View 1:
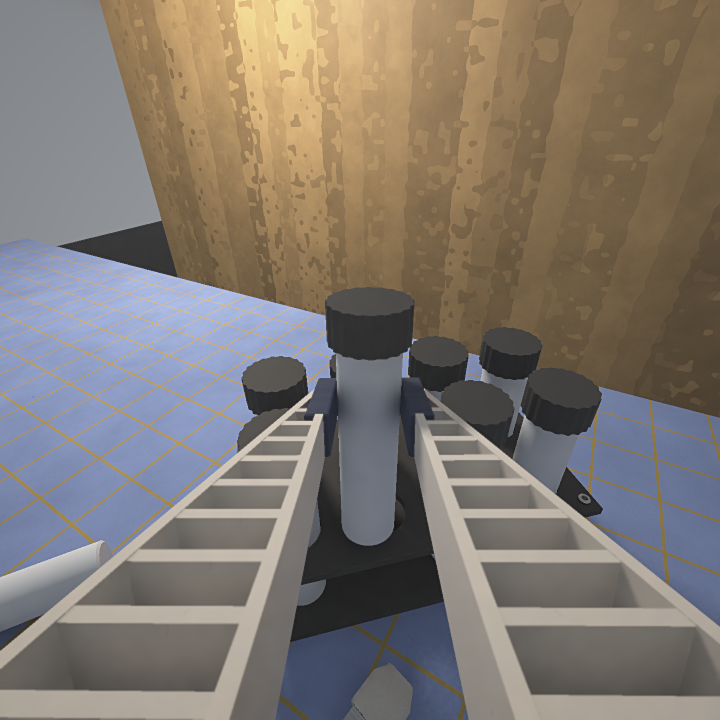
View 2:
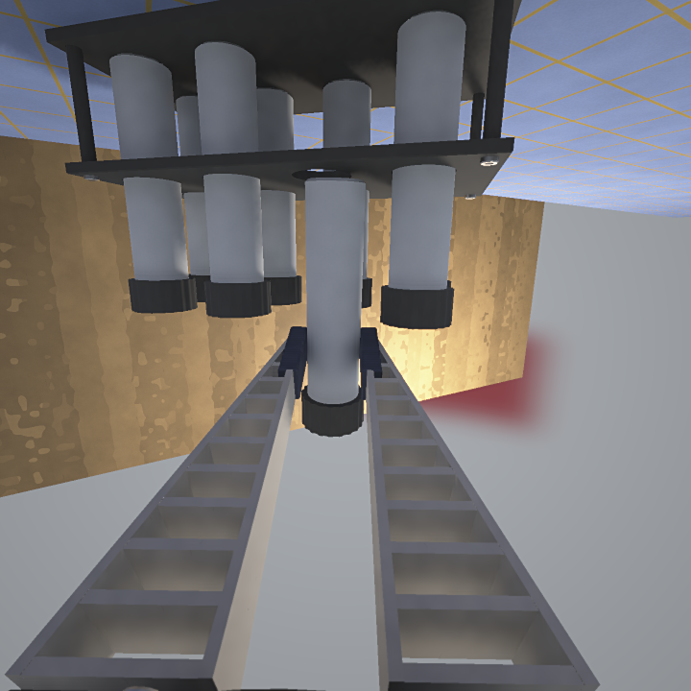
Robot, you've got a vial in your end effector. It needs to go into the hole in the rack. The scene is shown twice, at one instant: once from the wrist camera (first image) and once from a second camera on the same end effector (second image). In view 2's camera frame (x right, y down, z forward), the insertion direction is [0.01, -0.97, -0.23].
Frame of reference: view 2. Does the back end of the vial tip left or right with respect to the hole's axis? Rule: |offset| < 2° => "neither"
neither
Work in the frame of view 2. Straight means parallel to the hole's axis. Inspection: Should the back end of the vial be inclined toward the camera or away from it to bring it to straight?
The back end should be inclined 6° toward the camera.
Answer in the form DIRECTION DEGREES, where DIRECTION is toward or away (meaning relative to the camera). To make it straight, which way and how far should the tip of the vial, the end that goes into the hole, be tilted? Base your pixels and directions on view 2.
away 6
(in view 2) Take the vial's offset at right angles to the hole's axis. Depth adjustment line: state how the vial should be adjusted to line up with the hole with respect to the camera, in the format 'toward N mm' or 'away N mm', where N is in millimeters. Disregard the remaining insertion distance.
away 8.9 mm
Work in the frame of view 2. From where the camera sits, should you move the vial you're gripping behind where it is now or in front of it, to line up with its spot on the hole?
Behind
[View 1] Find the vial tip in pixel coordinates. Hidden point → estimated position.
x=367, y=523
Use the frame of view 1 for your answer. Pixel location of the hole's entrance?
x=380, y=509
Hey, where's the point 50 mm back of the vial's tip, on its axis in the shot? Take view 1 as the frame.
x=368, y=425
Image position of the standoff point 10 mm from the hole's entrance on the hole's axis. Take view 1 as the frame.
x=380, y=494
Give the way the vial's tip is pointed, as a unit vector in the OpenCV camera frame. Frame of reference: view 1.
[0.00, 0.90, 0.44]
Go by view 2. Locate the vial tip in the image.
x=335, y=180
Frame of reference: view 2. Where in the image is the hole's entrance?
x=321, y=176
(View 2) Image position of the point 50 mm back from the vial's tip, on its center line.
x=333, y=317
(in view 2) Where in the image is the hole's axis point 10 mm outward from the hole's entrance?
x=322, y=204
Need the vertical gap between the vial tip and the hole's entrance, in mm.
2.9 mm
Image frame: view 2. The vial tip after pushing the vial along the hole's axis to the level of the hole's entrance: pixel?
x=335, y=171
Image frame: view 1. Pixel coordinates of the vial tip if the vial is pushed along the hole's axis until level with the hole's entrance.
x=367, y=528
